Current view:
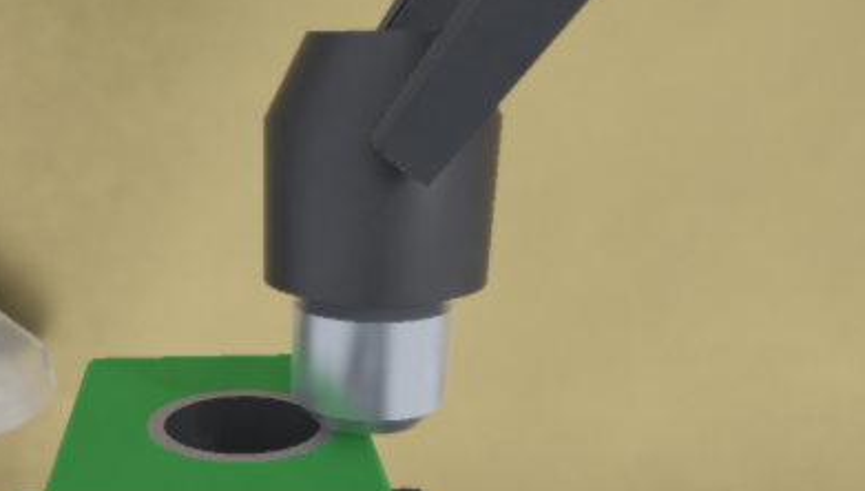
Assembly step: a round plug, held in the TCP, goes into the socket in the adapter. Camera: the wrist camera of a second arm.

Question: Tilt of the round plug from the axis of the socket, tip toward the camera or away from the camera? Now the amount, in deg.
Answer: toward, 1 degree

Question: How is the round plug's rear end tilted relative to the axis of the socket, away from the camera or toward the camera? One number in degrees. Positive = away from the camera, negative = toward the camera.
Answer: 1

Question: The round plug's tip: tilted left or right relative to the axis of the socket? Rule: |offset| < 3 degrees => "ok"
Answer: ok

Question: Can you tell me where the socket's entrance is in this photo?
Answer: (242, 423)

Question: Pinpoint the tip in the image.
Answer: (367, 415)

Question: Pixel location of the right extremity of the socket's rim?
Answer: (320, 424)

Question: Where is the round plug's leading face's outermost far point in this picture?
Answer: (364, 397)

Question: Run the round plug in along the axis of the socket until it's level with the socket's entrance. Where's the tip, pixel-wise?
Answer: (366, 424)

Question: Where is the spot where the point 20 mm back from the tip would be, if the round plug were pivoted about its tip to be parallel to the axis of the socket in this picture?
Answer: (377, 213)
